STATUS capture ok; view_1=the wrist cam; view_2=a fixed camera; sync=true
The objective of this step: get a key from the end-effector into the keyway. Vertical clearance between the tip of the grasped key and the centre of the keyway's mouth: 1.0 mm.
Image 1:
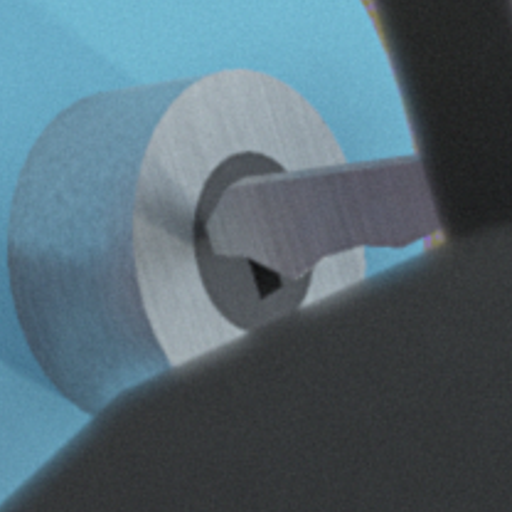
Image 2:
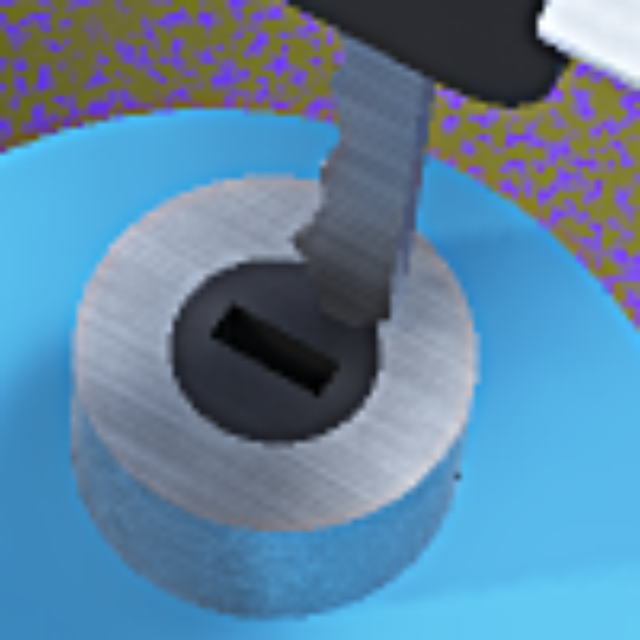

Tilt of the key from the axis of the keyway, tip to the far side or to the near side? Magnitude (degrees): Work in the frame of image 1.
0°
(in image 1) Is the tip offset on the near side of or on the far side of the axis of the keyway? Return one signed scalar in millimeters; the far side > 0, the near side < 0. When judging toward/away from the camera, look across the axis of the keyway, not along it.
-4.9
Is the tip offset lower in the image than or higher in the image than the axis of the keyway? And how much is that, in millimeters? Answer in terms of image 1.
0.8 mm higher
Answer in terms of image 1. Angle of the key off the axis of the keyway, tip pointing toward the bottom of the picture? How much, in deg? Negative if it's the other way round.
0
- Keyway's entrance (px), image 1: (255, 242)
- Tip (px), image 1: (219, 235)
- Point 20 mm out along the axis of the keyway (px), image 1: (475, 216)
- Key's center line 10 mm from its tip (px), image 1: (327, 221)
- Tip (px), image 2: (342, 305)
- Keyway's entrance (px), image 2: (275, 350)
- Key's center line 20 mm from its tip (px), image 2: (363, 143)
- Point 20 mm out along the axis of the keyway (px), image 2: (291, 190)
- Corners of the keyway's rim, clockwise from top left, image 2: (232, 303), (341, 364), (318, 397), (209, 336)
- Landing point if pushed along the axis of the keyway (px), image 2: (341, 313)
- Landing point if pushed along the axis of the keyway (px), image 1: (208, 236)
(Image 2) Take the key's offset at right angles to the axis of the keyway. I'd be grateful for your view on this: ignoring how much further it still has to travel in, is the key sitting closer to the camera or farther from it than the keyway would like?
farther
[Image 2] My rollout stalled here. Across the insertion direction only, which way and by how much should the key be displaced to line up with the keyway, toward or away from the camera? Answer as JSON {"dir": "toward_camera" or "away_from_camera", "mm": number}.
{"dir": "toward_camera", "mm": 3.2}
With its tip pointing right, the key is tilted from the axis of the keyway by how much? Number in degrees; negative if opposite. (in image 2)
0
